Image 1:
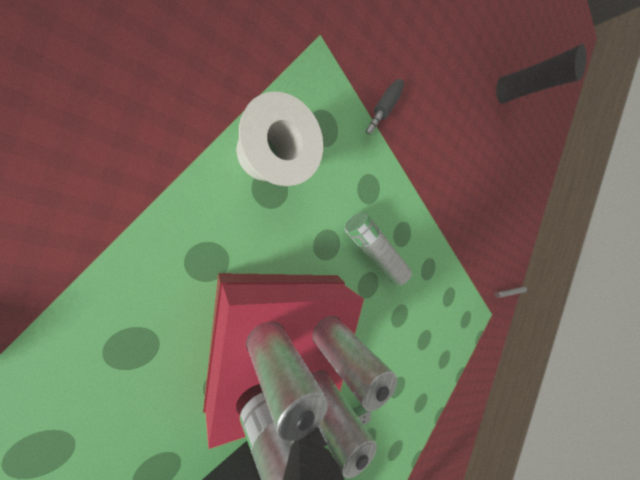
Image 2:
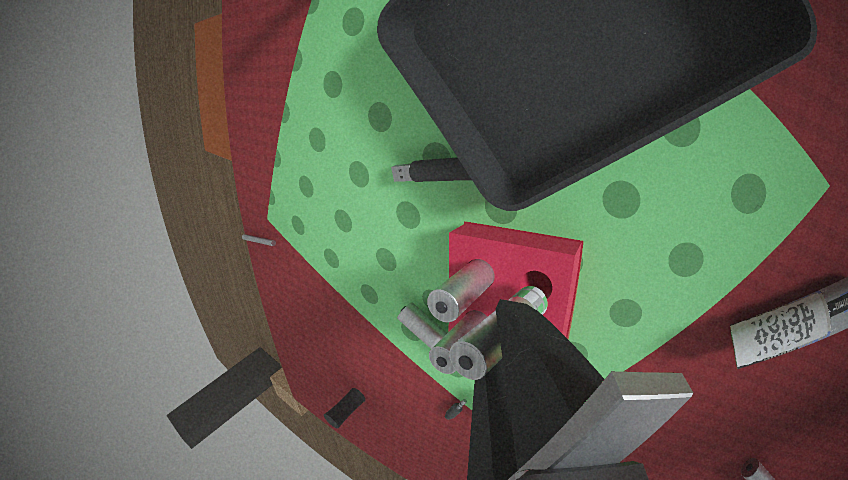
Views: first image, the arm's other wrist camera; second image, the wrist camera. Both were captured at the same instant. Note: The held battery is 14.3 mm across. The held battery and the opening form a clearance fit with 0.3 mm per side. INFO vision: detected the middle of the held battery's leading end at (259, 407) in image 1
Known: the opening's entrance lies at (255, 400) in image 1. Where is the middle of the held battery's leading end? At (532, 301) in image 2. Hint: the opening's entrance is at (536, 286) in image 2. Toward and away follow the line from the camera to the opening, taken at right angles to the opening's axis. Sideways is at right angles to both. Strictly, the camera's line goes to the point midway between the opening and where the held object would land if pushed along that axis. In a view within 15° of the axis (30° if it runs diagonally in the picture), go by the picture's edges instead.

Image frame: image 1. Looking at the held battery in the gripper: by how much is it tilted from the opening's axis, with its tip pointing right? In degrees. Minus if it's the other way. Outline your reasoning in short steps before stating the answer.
Tip at (259, 407)
20 mm back along its center line: (283, 461)
If it were straight, that would be at (277, 463)
The difference has a component of 7.4 px right
At about 3.82 px/mm, that's 7.4 / 3.82 = 1.9 mm
Its back end leans asin(1.9 / 20) = 5° that way, so its tip points left
=> -5

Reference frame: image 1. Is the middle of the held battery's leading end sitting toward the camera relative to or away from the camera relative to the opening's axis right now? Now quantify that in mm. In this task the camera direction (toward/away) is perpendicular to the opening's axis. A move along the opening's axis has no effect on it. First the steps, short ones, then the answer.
Image 1: tip at (259, 407), opening at (255, 400)
Image 2: tip at (532, 301), opening at (536, 286)
Let g be the gap along the axis, d the offset away from image 1's camera, and s the offset to the right in image 1
s ≈ 0.6 mm
In image 1 it looks 2.8 mm out along the axis: 0.76 g + 0.65 d = 2.8
In image 2 it looks 6.0 mm out along the axis: 0.5 g - 0.6 d + 0.63 s = 6.0
Solving: g = 6.8 mm, d = -3.7 mm
=> Toward, 3.7 mm

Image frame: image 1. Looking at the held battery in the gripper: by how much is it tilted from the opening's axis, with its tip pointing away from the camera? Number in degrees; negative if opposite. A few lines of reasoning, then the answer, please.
If it were straight, the held battery would be seen about 51° from end-on
It's seen about 55° from end-on
Its back end leans 55 - 51 = 4° away from the camera, so its tip points toward the camera
=> -4
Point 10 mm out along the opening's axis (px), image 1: (262, 422)
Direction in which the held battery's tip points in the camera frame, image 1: [-0.58, -0.30, 0.76]
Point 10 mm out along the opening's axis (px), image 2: (529, 296)
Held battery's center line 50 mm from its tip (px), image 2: (466, 361)
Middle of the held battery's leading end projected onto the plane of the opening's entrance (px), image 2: (536, 294)
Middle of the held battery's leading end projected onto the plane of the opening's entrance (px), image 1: (254, 392)

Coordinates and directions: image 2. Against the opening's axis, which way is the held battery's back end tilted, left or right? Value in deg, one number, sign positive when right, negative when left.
-7

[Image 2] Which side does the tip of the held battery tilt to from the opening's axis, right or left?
Right
